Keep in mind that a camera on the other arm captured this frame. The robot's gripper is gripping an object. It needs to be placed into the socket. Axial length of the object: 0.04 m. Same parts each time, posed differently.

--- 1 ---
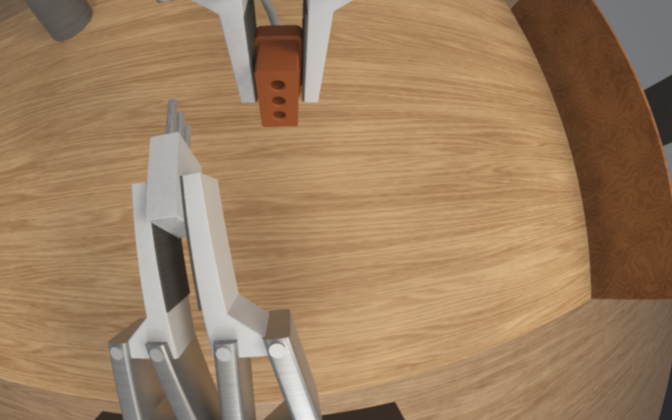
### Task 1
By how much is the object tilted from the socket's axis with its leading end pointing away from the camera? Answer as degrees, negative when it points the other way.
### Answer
-2.2

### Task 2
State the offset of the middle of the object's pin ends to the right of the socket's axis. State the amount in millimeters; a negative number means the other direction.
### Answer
-33.2

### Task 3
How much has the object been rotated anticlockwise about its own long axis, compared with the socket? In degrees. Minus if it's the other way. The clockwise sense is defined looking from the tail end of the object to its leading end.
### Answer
0.1

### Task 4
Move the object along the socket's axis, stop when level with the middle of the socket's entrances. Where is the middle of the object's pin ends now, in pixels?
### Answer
(183, 103)

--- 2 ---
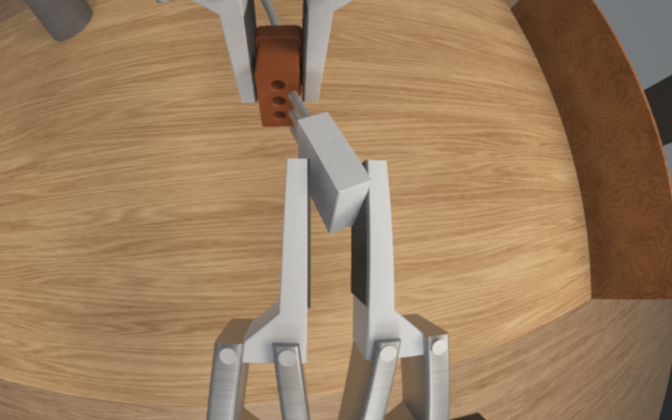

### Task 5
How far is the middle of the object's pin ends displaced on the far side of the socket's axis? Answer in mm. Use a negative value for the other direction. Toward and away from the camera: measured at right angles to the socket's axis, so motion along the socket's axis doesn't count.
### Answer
0.1

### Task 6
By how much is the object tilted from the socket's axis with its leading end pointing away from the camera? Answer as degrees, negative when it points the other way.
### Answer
8.1

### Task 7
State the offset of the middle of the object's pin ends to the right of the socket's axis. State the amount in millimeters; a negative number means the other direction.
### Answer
5.0

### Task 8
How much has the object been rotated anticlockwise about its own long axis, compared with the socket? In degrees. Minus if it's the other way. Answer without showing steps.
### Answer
0.0

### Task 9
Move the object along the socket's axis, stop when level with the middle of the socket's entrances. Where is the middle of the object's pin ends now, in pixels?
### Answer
(292, 102)

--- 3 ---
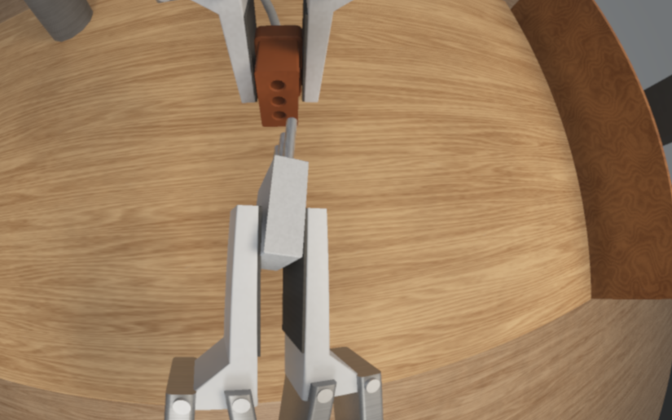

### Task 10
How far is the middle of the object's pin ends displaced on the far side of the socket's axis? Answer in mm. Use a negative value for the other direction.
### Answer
-1.3

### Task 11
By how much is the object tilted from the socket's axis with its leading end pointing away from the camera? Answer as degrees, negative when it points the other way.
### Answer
-0.4

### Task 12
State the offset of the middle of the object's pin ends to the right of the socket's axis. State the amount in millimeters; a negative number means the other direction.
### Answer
2.4

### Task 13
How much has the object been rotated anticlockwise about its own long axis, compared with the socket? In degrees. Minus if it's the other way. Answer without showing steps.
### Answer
-15.9

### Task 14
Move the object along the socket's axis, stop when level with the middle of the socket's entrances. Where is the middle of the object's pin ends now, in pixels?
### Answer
(285, 99)

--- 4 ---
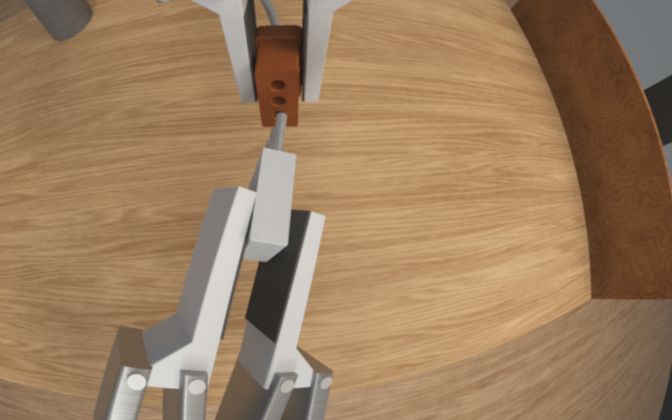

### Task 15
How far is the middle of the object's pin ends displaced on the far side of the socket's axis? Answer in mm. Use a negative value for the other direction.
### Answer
0.3

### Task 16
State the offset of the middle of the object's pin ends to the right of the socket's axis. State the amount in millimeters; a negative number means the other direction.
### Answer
-0.6

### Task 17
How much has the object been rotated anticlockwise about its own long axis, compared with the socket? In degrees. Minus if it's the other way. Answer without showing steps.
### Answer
-16.0

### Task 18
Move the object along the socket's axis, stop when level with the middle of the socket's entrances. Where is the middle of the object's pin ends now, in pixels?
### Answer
(276, 102)

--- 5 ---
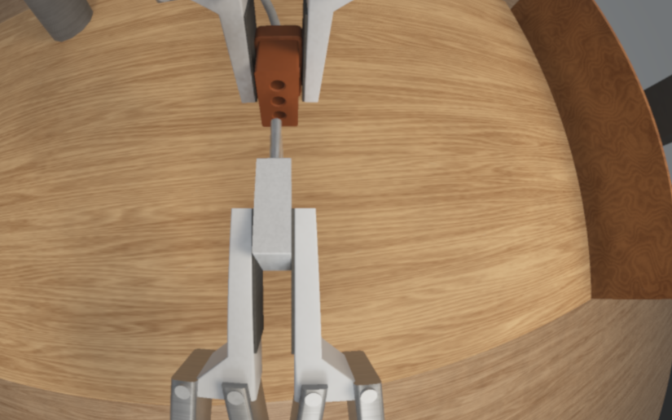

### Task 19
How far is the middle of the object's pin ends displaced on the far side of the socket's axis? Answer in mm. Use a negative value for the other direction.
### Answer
0.0

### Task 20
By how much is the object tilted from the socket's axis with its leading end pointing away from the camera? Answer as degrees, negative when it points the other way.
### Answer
0.0

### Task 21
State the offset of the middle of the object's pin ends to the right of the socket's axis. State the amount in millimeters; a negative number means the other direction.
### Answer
0.0

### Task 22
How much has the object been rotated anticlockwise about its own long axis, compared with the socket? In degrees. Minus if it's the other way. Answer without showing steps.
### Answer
0.0

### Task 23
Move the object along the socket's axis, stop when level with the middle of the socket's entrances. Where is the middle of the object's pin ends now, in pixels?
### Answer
(278, 101)

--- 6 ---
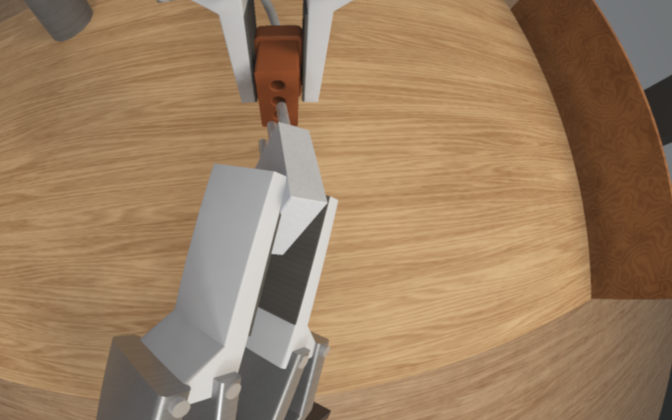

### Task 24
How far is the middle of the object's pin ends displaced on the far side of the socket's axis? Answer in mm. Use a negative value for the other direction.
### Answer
0.2

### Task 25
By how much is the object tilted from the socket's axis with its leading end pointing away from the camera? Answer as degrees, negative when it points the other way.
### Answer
14.8

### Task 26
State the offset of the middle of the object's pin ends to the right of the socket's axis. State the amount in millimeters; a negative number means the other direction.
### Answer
-2.0

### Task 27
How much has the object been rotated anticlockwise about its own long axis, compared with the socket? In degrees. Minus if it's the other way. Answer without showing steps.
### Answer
-25.7

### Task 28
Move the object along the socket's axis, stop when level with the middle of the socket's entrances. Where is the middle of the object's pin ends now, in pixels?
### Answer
(272, 101)

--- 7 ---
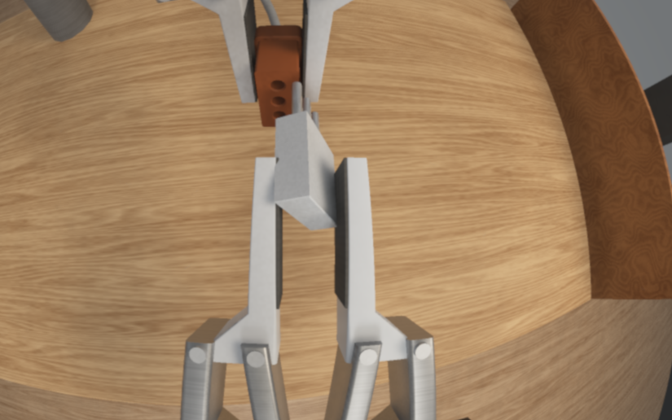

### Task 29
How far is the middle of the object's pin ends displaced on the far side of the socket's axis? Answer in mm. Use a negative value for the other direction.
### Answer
-3.9

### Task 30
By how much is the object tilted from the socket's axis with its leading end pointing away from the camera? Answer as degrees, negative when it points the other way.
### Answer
0.5

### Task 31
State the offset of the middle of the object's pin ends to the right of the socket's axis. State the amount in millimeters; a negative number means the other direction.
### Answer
9.2

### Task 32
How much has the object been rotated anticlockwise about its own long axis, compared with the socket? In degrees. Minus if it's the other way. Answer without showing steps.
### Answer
23.3

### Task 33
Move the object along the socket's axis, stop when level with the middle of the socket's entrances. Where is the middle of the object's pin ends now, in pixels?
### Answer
(305, 94)

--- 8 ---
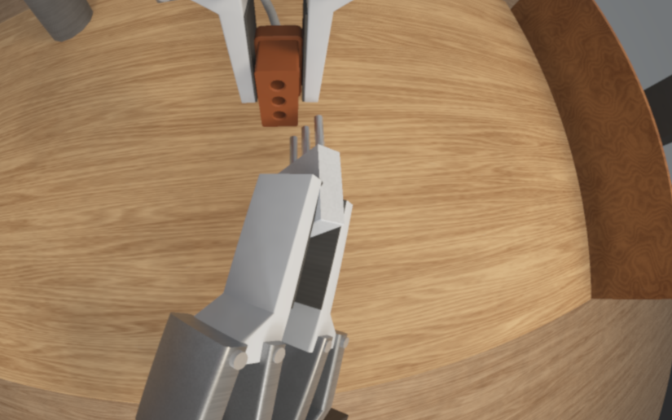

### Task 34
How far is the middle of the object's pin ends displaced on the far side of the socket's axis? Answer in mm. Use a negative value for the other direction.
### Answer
12.4

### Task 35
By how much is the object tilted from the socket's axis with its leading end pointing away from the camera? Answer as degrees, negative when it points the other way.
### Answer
-0.3

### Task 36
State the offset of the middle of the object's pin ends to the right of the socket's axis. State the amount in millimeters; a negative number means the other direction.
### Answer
9.7

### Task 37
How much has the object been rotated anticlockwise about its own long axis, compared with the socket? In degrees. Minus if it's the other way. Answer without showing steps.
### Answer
-33.3

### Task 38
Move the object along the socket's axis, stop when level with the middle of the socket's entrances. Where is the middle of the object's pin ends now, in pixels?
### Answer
(305, 122)
